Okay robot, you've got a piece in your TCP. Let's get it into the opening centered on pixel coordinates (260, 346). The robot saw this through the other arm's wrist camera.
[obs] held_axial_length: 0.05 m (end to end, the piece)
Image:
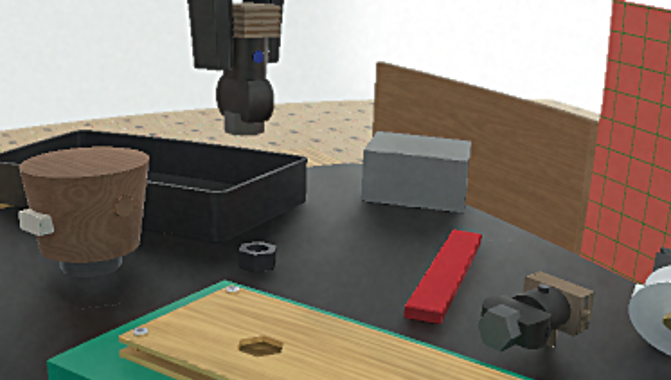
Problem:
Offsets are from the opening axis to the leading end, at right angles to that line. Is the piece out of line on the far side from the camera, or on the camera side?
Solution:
On the far side from the camera, 76.4 mm.
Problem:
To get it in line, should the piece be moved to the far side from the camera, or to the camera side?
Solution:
To the camera side, 76.4 mm.
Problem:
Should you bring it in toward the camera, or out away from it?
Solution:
In toward the camera
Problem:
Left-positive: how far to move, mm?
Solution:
-6.4 mm
